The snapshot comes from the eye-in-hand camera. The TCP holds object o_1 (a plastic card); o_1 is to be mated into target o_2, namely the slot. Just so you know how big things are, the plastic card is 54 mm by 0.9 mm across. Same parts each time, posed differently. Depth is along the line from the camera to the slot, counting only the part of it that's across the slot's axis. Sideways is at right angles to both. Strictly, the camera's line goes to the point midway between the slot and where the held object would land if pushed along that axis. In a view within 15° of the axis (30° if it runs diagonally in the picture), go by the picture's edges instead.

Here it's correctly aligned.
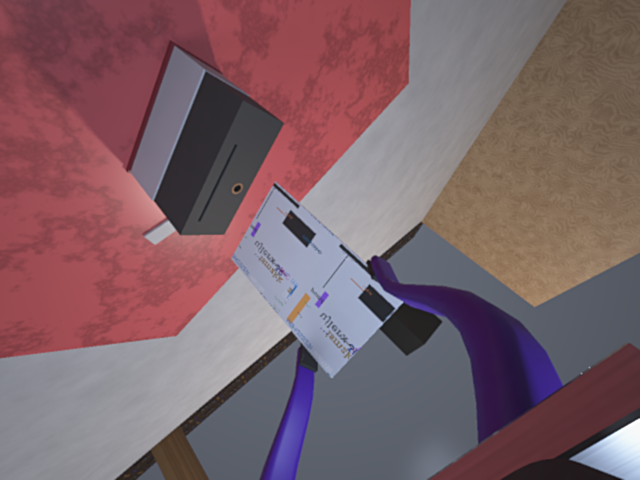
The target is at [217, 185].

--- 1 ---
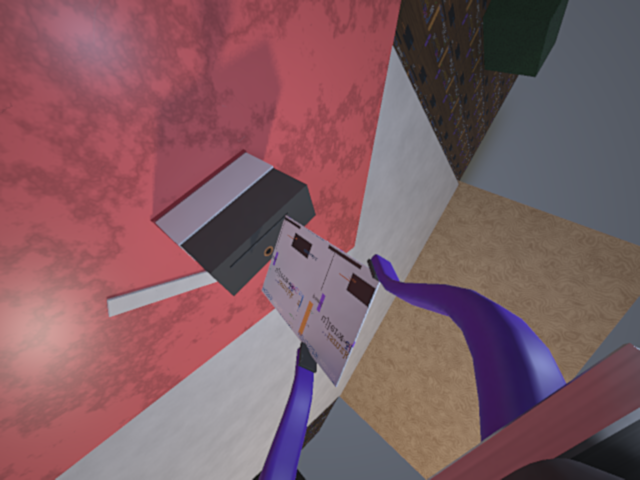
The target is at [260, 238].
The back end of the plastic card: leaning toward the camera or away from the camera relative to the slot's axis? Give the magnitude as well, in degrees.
Toward, 20 deg
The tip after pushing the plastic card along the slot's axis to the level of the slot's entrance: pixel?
[258, 242]
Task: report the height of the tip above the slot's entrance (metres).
0.0156 m

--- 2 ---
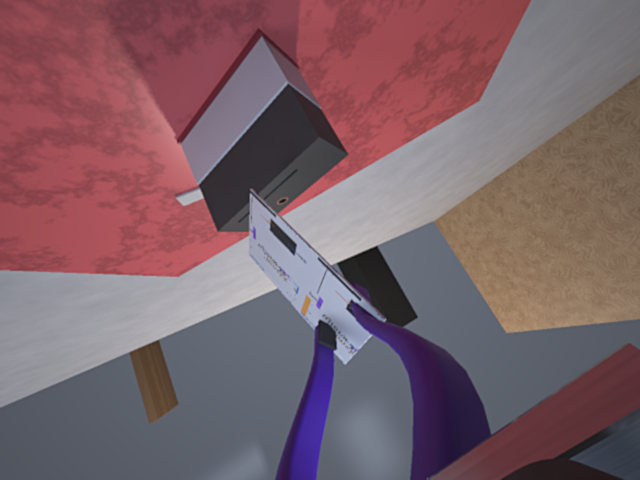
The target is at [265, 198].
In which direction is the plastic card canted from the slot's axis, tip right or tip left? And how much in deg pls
Left, 16 deg
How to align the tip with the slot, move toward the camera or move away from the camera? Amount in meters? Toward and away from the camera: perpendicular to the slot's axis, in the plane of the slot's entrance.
Away, 0.0069 m
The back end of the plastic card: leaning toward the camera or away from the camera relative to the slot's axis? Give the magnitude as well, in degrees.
Toward, 11 deg
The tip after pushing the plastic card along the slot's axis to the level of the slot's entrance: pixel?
[239, 202]
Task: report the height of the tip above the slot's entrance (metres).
0.0156 m
